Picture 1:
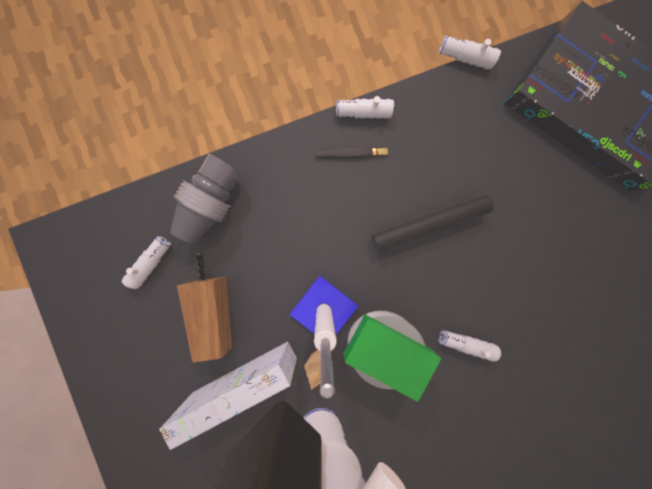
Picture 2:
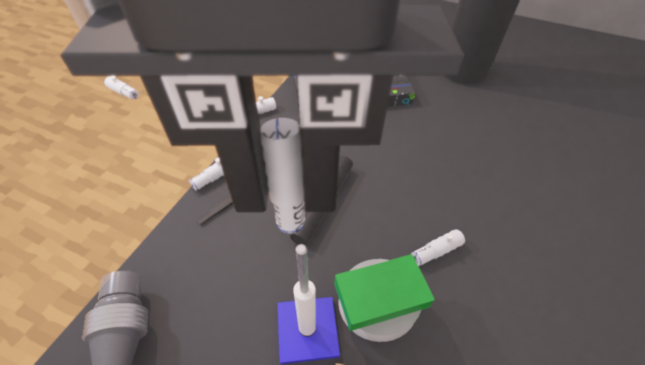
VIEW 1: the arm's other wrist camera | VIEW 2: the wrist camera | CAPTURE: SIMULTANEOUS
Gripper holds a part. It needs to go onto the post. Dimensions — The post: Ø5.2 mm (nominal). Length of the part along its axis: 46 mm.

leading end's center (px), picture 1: (320, 431)
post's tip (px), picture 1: (327, 392)
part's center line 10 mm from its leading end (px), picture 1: (324, 457)
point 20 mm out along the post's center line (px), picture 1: (329, 434)
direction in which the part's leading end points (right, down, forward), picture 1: [-0.10, 0.14, 0.99]
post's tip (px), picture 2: (301, 248)
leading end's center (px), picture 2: (290, 222)
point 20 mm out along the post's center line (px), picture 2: (299, 225)
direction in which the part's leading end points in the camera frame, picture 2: [0.02, 0.75, 0.66]
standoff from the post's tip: 22 mm
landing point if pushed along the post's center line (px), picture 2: (293, 248)
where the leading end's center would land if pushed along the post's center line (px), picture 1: (320, 385)
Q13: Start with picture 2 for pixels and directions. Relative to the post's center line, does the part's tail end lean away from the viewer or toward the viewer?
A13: away
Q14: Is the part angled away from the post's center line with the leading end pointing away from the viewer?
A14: no
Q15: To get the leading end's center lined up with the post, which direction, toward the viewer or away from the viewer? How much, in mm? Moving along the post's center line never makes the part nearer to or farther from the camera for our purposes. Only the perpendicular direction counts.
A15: 0 mm
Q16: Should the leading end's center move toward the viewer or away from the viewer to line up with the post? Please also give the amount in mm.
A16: 0 mm
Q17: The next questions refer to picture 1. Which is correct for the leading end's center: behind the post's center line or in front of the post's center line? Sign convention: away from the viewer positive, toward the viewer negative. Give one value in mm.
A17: -3
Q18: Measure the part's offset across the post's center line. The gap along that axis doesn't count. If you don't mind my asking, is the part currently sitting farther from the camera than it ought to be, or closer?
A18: closer
